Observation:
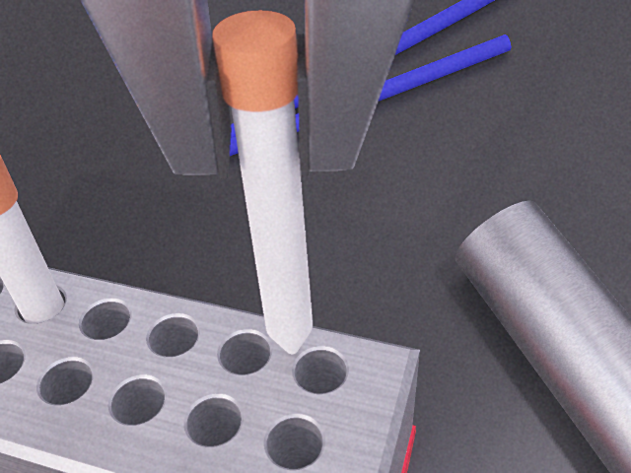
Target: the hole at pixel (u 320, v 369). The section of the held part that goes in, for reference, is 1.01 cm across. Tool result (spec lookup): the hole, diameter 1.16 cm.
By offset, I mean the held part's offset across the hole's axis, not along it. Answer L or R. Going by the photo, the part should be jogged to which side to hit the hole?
R
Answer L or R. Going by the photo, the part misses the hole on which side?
L
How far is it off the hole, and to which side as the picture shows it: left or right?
5.8 mm to the left
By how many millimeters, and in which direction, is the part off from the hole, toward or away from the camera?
6.1 mm away from the camera
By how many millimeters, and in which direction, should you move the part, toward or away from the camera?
6.1 mm toward the camera
